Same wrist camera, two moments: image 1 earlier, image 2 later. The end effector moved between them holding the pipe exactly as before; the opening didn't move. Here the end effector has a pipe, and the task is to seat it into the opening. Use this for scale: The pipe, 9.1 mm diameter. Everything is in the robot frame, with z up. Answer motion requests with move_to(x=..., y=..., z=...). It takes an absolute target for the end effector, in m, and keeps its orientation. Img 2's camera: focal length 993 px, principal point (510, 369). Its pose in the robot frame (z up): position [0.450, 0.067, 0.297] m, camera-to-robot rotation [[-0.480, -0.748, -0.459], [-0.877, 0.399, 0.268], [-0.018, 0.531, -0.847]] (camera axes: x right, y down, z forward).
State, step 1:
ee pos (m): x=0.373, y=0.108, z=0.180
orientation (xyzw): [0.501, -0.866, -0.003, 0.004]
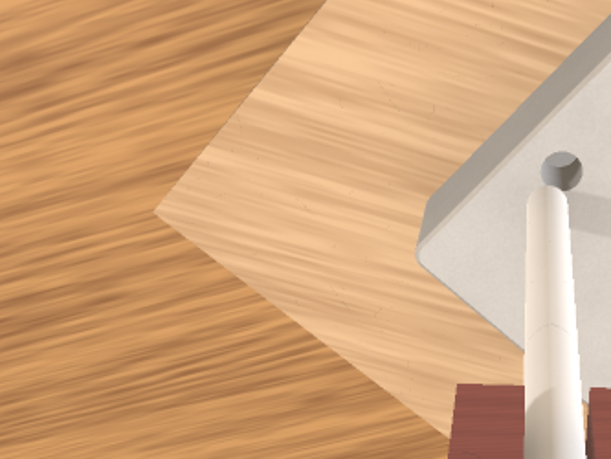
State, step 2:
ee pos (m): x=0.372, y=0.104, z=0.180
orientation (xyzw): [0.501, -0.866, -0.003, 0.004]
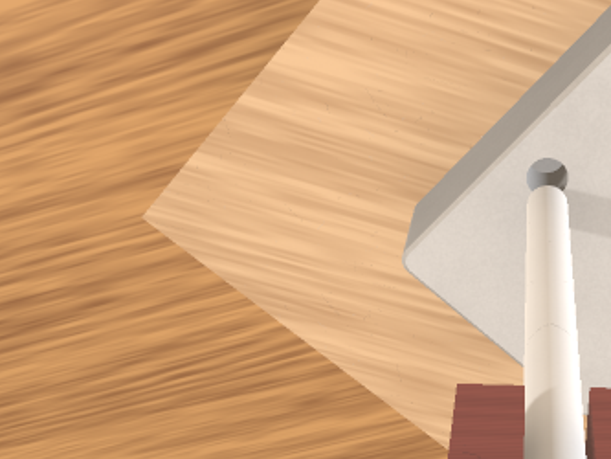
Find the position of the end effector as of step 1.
x=0.373, y=0.108, z=0.180
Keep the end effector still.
move_to(x=0.372, y=0.104, z=0.180)
